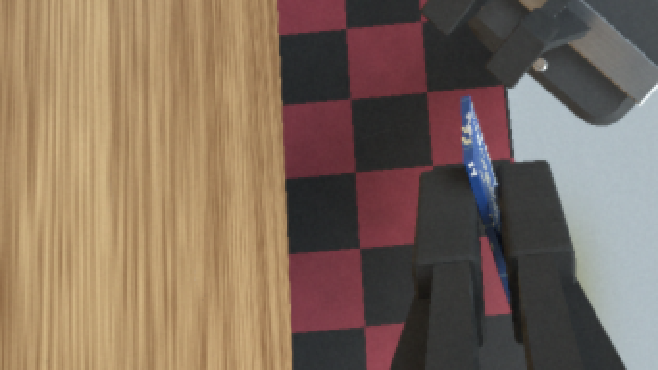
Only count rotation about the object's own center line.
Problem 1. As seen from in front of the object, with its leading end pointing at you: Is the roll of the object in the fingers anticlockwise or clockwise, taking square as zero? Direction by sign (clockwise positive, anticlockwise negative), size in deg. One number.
11
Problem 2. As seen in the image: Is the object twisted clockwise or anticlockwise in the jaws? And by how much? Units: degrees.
Anticlockwise, 11°
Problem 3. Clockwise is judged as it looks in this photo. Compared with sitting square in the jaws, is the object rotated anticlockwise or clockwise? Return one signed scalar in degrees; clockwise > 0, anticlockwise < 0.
-11
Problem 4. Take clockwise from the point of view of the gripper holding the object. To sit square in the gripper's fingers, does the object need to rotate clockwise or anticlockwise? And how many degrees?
Clockwise, 11°
